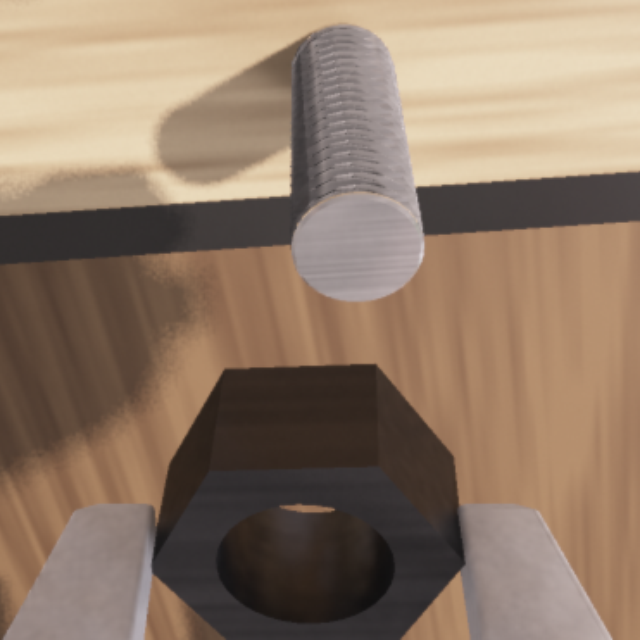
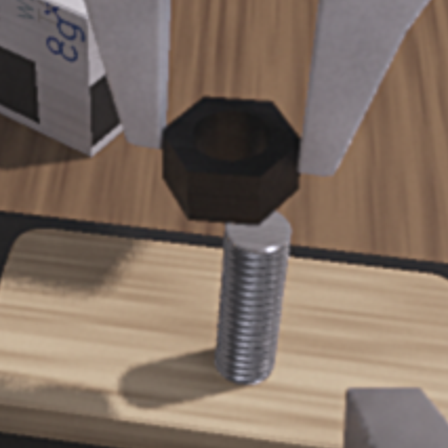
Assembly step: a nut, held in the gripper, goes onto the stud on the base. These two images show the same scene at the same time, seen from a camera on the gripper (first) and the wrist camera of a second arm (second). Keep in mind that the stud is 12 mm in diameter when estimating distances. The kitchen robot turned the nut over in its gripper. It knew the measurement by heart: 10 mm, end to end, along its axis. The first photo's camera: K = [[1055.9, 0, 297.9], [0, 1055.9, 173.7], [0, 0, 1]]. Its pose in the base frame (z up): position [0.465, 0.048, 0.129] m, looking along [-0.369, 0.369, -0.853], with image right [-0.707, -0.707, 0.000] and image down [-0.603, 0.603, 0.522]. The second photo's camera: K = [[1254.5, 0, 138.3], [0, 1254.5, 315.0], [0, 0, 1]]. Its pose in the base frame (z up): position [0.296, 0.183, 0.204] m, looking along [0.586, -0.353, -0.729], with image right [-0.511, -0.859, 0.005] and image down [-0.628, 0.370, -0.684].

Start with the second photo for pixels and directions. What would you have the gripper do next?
Swing the nut's tail end 2.4 deg right, pivoting on its leading end. Move the nut 5 mm right and 8 mm away from the camera. Then push it straight on.
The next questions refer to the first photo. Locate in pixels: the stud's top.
[357, 251]
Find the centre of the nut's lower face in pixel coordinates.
[310, 457]
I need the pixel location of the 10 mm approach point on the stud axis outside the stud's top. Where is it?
[364, 326]
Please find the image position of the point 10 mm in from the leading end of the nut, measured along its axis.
[305, 564]
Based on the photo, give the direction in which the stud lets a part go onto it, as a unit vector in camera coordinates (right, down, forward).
[0.00, -0.52, 0.85]
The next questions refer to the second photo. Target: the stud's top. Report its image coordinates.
[258, 227]
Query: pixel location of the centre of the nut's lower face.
[230, 185]
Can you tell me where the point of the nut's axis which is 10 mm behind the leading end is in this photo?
[231, 136]
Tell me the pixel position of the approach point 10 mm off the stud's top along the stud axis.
[262, 184]
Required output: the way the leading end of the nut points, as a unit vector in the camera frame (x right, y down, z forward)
[0.04, 0.69, 0.72]
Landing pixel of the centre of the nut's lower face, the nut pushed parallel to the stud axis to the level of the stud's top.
[224, 255]
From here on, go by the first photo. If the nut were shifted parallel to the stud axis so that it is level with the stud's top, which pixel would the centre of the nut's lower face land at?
[308, 326]
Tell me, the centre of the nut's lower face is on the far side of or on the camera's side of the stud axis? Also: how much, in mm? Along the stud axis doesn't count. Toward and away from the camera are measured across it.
far side, 8 mm
